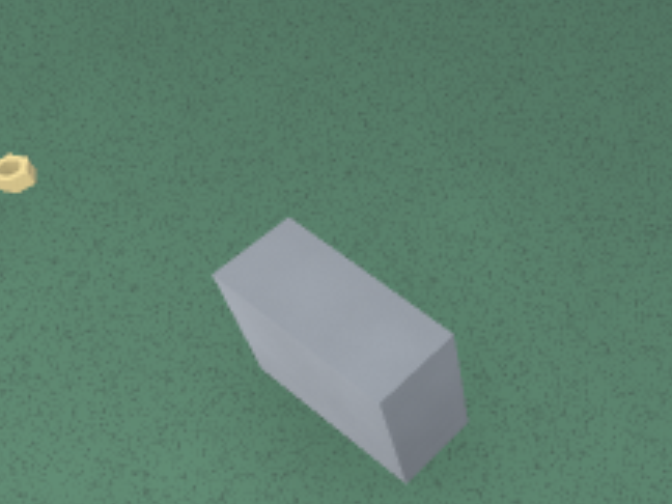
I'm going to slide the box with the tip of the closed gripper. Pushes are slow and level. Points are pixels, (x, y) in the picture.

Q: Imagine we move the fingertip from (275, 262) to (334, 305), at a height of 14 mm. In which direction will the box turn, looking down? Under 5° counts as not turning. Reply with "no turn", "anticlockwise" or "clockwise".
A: clockwise
